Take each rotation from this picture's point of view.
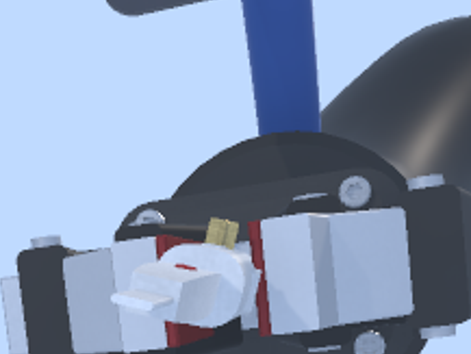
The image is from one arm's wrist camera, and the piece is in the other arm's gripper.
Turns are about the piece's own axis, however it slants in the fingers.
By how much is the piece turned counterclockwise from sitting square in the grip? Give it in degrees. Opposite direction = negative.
-20
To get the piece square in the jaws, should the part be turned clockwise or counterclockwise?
Counterclockwise
